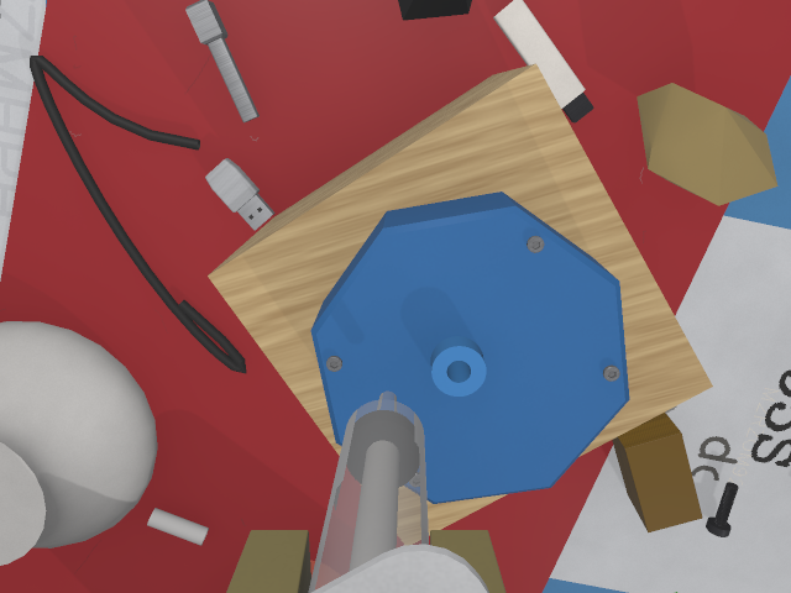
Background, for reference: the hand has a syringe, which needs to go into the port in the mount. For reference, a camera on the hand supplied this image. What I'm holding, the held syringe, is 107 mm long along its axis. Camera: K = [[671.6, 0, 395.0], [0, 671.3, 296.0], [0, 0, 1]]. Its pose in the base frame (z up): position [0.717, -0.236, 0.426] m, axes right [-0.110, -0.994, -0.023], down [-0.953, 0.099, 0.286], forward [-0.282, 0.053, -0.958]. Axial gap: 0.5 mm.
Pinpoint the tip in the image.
(388, 399)
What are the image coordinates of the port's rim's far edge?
(459, 382)
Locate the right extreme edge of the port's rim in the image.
(470, 371)
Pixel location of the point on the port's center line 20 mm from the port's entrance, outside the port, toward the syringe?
(464, 404)
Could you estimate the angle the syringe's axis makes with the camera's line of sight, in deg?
22°
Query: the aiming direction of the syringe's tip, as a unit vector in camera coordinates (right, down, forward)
[0.02, -0.22, 0.97]
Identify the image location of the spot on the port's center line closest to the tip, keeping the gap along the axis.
(459, 372)
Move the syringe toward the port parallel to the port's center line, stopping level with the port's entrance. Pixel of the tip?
(388, 398)
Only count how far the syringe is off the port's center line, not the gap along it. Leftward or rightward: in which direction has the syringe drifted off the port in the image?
Leftward
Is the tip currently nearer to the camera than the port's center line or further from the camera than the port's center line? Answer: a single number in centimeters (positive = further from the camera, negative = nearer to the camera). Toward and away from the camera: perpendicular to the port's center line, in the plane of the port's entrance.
0.71
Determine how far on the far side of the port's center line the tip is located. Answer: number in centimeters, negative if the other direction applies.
0.71
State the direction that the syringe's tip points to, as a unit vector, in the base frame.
[-0.07, 0.01, -1.00]
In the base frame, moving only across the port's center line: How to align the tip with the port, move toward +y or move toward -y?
-y
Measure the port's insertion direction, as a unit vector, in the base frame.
[0.00, 0.00, -1.00]
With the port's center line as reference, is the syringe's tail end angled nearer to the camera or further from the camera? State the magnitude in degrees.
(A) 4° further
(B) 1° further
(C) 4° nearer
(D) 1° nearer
C
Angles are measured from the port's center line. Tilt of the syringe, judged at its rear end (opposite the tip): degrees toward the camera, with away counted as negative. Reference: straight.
4°
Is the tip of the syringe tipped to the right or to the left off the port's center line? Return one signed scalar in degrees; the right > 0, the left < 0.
0
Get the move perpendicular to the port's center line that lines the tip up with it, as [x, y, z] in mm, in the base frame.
[5.9, -19.7, 0.0]
